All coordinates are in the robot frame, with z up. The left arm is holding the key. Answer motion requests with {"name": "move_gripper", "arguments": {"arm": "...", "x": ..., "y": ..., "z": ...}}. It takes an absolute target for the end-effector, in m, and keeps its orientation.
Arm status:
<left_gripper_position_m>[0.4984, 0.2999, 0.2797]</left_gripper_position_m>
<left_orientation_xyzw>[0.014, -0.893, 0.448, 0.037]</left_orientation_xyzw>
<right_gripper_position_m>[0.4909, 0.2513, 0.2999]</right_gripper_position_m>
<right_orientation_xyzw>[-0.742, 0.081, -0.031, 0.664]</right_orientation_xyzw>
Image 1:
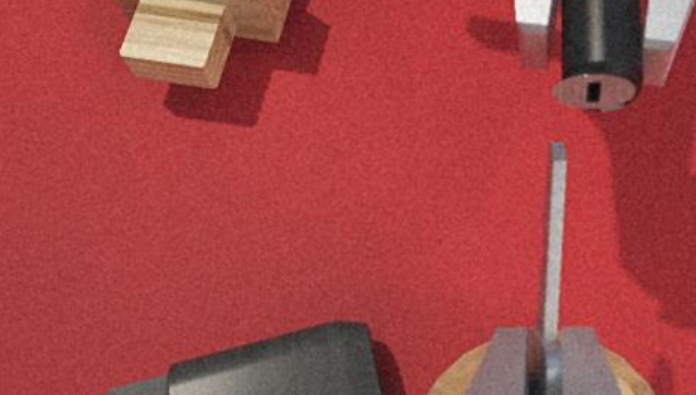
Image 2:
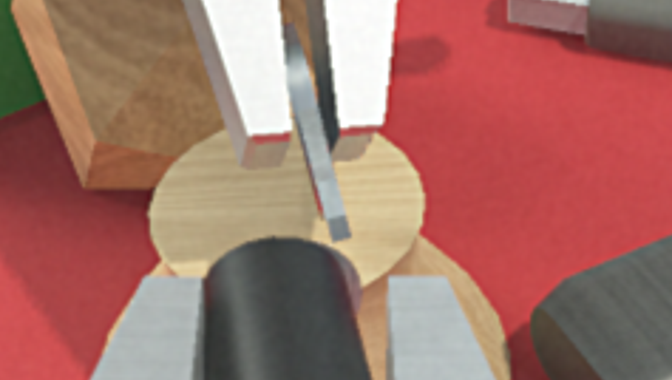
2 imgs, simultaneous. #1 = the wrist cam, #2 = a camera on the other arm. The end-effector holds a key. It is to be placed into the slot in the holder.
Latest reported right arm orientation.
[-0.742, 0.081, -0.031, 0.664]
